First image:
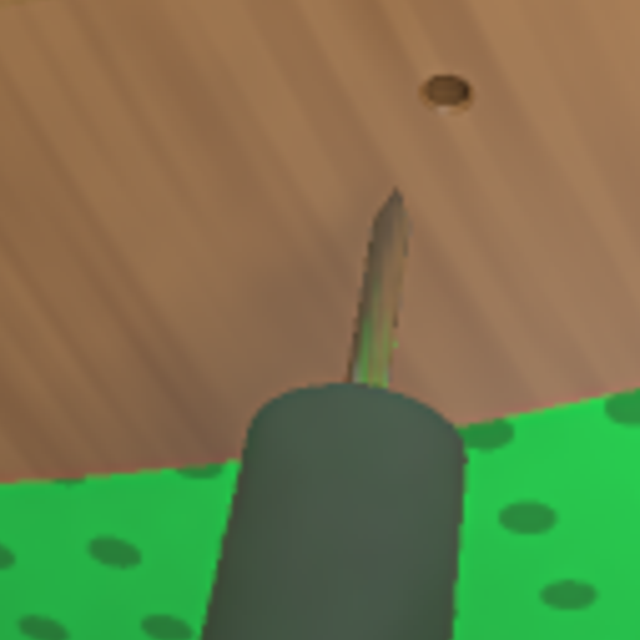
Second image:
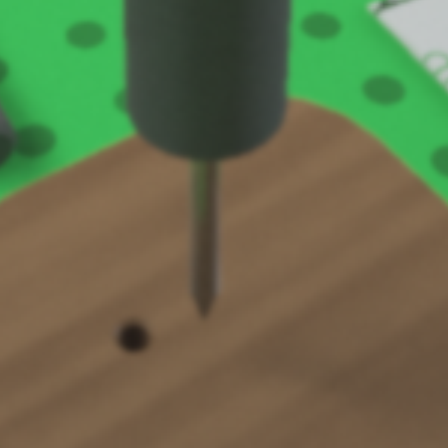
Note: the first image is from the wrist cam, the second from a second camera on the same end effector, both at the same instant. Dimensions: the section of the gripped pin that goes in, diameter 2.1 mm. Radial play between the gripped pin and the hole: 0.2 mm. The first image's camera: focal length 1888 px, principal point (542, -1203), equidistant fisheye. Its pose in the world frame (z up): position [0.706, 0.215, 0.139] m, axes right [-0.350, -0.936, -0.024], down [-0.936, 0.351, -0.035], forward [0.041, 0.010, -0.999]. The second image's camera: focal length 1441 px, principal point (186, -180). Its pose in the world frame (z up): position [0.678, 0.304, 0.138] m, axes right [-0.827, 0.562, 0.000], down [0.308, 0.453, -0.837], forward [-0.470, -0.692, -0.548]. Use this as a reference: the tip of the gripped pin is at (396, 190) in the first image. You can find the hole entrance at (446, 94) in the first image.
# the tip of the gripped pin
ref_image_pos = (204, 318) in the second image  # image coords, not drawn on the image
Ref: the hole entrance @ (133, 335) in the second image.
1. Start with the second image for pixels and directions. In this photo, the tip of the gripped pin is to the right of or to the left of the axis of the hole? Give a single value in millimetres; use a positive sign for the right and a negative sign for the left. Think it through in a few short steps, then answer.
Tip at (204, 318), hole at (133, 335)
Gap along the axis ≈ 3.7 mm
Pushed straight in, it lands at (203, 351)
Its miss has a component of 69.7 px to the right
Scale that way ≈ 13.7 px/mm
Offset = 69.7 / 13.7 = 5.1 mm
=> +5.1
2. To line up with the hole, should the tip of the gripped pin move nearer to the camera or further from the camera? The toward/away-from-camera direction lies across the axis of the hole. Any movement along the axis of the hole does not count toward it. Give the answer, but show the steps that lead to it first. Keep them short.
The second image: tip at (204, 318), hole at (133, 335)
The first image: tip at (396, 190), hole at (446, 94)
Let g be the gap along the axis, d the offset away from the second image's camera, and s the offset to the right in the second image
s ≈ 5.1 mm
In the second image it looks 0.9 mm out along the axis: 0.6 g + 0.8 d - 0.03 s = 0.9
In the first image it looks -2.1 mm across the axis (right is positive): 0.99 d - 0.11 s = -2.1
Solving: g = 3.8 mm, d = -1.6 mm
=> further
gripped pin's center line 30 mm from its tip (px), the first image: (335, 584)
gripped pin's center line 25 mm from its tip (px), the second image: (206, 55)
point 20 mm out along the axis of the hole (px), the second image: (127, 140)
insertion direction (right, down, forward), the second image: [0.00, 0.84, 0.55]
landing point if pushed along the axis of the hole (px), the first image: (402, 152)
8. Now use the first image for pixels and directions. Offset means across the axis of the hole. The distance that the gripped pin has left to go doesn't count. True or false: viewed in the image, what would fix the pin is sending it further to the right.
True
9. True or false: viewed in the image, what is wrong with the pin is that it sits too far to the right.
False
